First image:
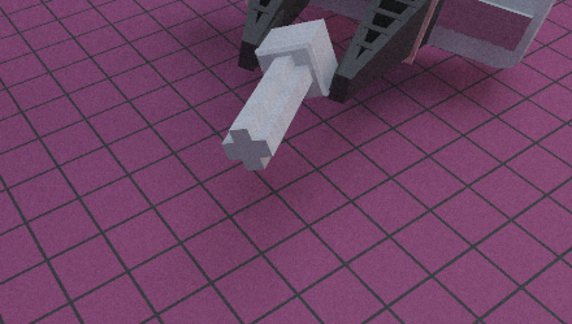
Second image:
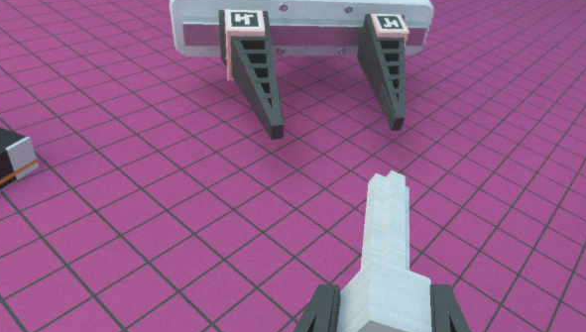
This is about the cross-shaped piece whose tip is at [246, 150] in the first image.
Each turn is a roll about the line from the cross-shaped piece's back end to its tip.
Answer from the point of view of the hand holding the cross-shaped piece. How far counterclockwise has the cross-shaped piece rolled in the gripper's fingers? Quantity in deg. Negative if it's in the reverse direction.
-31
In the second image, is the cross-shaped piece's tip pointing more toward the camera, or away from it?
Away
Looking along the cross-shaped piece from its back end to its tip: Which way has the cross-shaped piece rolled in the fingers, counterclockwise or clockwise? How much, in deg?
Clockwise, 31°
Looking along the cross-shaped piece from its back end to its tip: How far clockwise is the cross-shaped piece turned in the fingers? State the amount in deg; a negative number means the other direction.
31
